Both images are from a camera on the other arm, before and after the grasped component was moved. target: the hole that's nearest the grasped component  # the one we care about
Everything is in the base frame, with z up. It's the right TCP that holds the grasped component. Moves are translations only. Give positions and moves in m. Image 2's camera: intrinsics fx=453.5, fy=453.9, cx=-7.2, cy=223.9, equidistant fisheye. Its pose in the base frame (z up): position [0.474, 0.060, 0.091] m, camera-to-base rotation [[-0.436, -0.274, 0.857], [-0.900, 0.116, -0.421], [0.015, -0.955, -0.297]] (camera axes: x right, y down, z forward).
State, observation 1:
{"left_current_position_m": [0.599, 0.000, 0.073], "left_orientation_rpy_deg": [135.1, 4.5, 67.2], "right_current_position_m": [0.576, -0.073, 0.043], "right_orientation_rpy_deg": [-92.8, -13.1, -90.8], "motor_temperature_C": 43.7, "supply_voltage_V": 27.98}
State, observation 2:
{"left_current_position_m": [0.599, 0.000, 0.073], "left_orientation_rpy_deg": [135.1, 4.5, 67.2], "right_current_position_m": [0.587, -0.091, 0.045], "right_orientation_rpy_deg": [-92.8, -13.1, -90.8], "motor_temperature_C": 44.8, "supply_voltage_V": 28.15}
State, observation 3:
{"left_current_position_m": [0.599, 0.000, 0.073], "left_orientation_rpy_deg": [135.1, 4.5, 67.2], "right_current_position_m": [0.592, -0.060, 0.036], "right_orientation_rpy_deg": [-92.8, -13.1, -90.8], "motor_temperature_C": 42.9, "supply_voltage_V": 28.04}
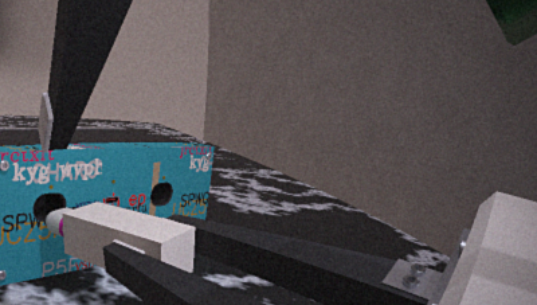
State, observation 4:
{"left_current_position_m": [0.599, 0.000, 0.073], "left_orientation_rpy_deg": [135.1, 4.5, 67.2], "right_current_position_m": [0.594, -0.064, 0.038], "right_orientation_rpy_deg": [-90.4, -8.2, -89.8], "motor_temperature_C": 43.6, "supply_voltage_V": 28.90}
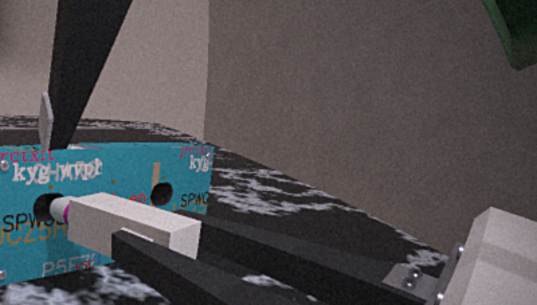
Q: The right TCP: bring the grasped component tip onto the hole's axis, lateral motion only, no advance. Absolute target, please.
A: [0.594, -0.060, 0.038]
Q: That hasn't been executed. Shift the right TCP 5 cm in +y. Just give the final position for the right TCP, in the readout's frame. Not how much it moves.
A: [0.594, -0.014, 0.038]
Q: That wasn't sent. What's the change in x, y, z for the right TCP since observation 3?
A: [0.002, -0.004, 0.002]
